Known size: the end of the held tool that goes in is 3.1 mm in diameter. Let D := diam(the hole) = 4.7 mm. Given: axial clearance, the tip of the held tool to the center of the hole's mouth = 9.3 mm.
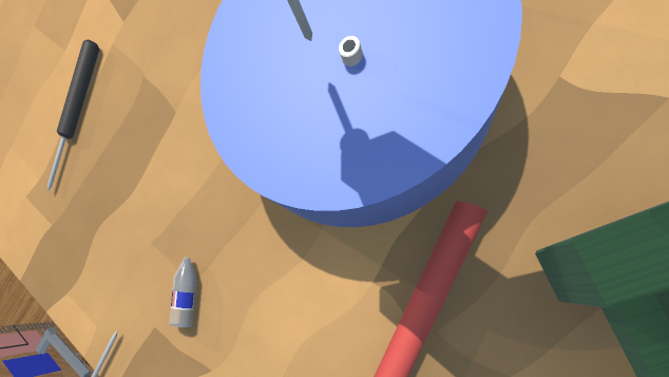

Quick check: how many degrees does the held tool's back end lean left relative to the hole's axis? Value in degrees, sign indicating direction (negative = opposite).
-1

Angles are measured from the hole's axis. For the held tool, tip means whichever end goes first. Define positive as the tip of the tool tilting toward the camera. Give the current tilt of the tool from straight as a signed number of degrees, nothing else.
-6
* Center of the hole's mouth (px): [349, 45]
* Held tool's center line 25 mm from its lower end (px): [294, 3]
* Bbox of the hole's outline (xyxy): [342, 39, 355, 52]
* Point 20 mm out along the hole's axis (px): [338, 14]
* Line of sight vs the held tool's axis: 27°
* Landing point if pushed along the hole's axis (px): [316, 53]
